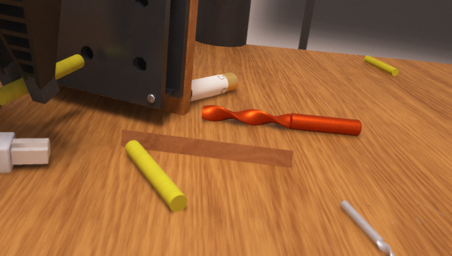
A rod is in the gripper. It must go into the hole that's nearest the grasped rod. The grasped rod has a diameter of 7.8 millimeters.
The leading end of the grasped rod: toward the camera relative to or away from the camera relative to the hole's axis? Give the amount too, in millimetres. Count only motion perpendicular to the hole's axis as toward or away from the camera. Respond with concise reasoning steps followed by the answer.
Tip at [78, 61], hole at [86, 53]
Gap along the axis ≈ 10.3 mm
Pushed straight in, it lands at [90, 57]
Its miss has a component of 1.8 px toward the camera
Scale that way ≈ 1.37 px/mm
Offset = 1.8 / 1.37 = 1.3 mm
So: 1.3 mm toward
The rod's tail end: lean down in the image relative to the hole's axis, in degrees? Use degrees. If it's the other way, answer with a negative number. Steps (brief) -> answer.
Tip at [78, 61]
50 mm back along its center line: [8, 93]
If it were straight, that would be at [7, 80]
The difference has a component of 12.5 px down in the image
At about 2.23 px/mm, that's 12.5 / 2.23 = 5.6 mm
Its tail end leans asin(5.6 / 50) = 6° that way, so its tip points up in the image
So: 6
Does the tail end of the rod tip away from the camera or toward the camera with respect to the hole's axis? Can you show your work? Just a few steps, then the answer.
Tip at [78, 61]
50 mm back along its center line: [8, 93]
If it were straight, that would be at [7, 80]
The difference has a component of 4.7 px away from the camera
At about 1.55 px/mm, that's 4.7 / 1.55 = 3.0 mm
Its tail end leans asin(3.0 / 50) = 3° that way, so its tip points toward the camera
So: Away
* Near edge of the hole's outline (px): [92, 51]
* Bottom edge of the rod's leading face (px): [81, 67]
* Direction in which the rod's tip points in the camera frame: [0.38, -0.43, 0.82]
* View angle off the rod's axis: 45°
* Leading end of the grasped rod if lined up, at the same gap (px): [75, 56]
